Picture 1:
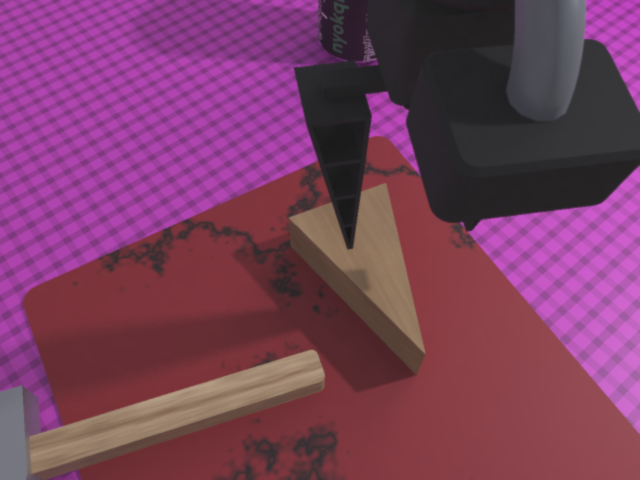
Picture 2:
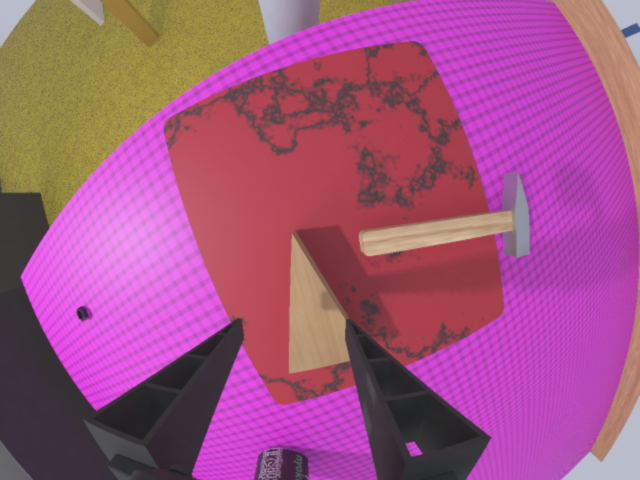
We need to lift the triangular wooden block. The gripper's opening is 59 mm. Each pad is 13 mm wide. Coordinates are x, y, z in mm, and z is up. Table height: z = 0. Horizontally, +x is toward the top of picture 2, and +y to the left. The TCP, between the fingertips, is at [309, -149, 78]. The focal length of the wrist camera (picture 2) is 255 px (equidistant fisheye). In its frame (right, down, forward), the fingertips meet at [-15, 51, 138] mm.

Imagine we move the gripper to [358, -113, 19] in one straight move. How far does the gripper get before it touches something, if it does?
About 65 mm
